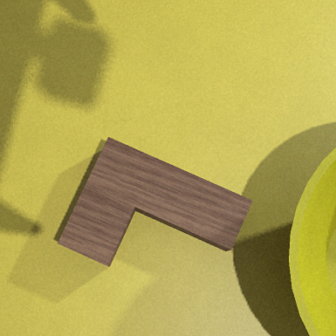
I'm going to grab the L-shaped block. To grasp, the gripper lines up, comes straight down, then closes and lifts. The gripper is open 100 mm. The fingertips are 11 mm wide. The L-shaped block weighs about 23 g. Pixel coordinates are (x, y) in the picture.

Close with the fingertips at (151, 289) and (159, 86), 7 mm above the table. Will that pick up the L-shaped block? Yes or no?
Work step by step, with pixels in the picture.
Way in: clear.
The fingers overlap it by 7 mm from their tips.
Width at the pads: 30 mm
Once gripped, the pads press on it about 20° from head-on.
Weight: about 23 g
Center of mass: (147, 204), 8 mm horizontally from the middle of where it's gripped
The pads can hold that.
Answer: Yes
